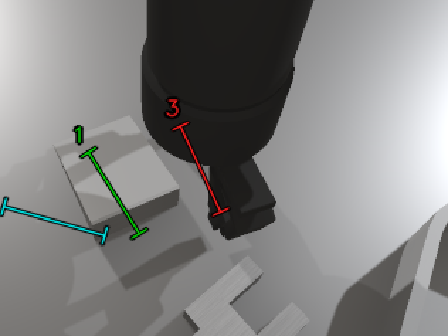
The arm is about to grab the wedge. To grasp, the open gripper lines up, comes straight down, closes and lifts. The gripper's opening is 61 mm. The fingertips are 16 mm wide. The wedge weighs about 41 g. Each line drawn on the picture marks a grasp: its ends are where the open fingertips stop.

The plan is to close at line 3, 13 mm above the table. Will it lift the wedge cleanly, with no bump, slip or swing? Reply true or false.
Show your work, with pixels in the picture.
Open fingertips: [180, 126] and [220, 212]
Way in: clear.
Between the pads: nothing. They close 10 mm to the side of it.
Answer: false
